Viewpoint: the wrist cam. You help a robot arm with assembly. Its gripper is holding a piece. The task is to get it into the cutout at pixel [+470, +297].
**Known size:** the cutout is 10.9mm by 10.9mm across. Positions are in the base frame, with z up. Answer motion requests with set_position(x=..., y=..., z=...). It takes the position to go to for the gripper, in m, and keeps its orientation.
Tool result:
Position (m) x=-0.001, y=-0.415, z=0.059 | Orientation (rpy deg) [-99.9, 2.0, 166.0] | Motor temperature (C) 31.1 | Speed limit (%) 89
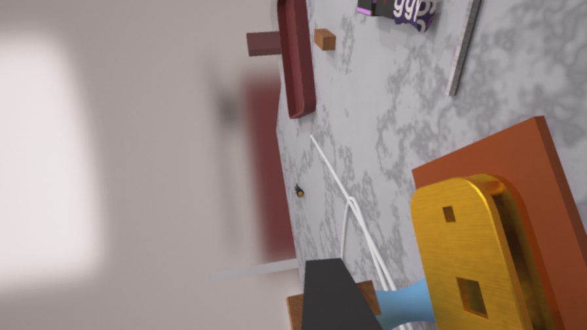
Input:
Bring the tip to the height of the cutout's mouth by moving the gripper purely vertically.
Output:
set_position(x=-0.001, y=-0.415, z=0.030)
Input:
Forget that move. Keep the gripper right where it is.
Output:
set_position(x=-0.001, y=-0.415, z=0.059)
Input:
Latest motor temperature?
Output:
31.1 C
